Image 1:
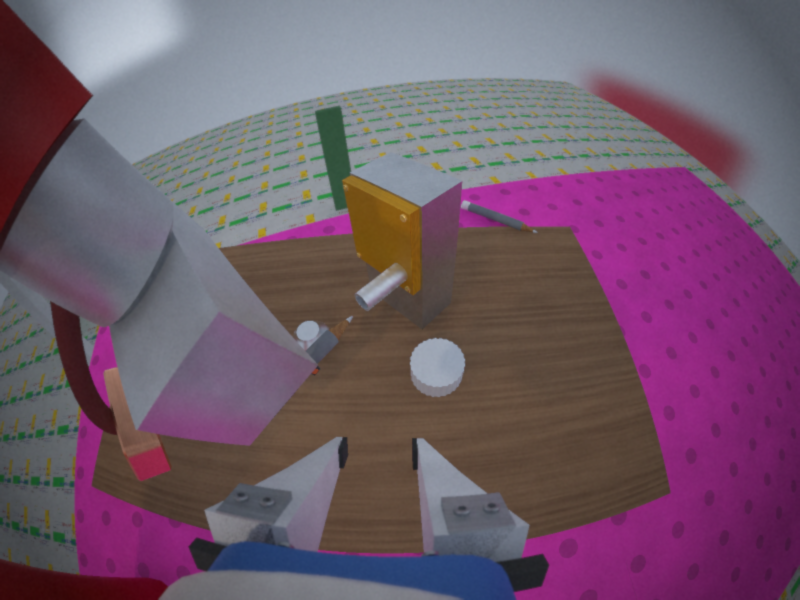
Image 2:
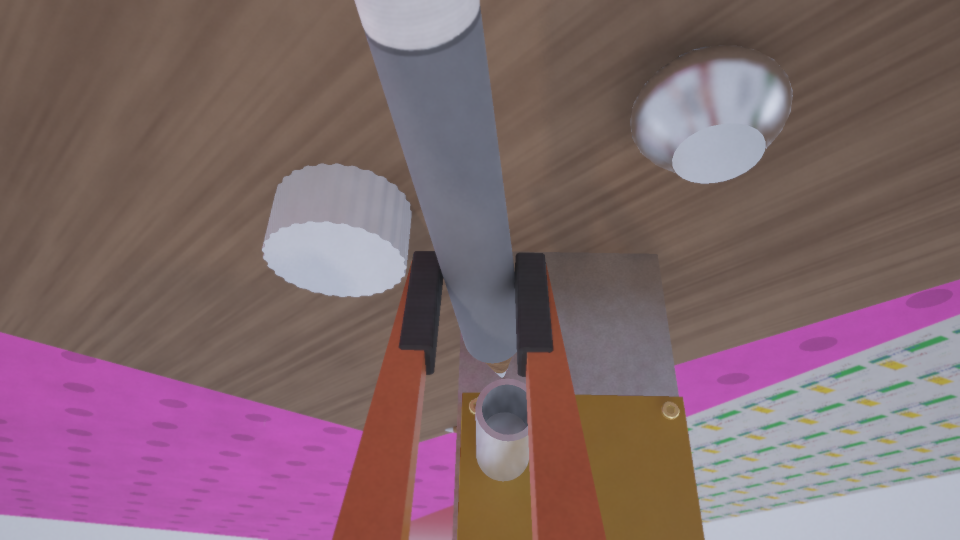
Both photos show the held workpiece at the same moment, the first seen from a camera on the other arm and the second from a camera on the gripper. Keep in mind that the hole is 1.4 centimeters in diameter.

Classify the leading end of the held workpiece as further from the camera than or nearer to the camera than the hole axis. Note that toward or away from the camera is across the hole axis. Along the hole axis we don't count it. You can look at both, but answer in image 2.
Further
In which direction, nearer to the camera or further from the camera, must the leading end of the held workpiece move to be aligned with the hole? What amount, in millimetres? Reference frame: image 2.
Nearer, 4 mm
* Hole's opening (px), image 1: (361, 302)
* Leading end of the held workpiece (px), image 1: (352, 316)
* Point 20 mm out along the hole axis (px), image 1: (342, 317)
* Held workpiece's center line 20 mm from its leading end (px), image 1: (335, 333)
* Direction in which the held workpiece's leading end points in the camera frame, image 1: [0.61, -0.64, 0.46]
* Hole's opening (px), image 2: (507, 409)
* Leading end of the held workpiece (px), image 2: (502, 374)
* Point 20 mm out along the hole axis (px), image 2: (510, 381)
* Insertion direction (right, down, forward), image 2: [0.00, 0.52, 0.85]
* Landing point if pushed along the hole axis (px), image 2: (500, 392)
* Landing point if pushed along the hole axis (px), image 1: (364, 307)
